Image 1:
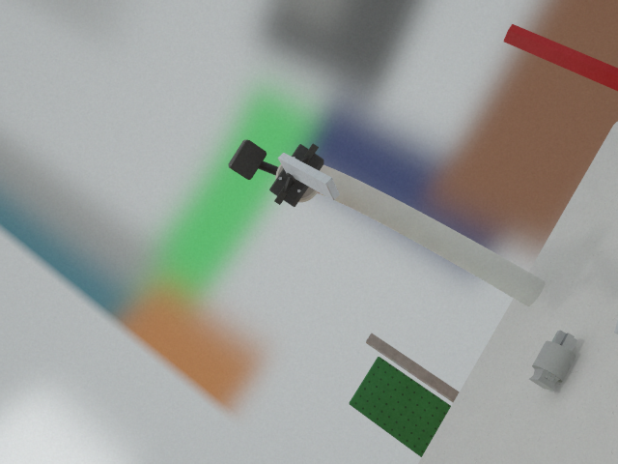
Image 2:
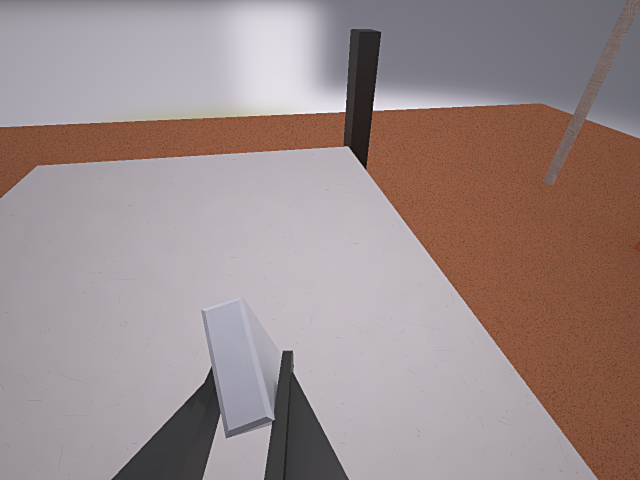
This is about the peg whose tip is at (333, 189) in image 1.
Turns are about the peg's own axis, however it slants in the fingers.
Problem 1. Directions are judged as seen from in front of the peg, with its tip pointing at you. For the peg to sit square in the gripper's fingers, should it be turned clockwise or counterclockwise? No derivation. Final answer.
counterclockwise

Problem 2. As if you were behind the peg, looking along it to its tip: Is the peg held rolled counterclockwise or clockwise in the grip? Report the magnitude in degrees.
counterclockwise, 18°

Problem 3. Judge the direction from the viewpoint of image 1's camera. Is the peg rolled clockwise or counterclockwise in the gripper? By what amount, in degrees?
clockwise, 18°

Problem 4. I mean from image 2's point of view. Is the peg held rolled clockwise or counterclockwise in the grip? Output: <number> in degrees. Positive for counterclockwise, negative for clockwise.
18
